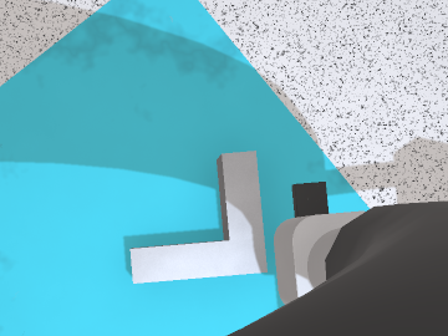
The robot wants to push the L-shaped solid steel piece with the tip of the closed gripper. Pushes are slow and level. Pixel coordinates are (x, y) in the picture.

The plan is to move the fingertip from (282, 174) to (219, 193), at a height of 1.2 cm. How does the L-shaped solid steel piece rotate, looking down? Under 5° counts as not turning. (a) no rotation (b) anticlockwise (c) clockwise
b
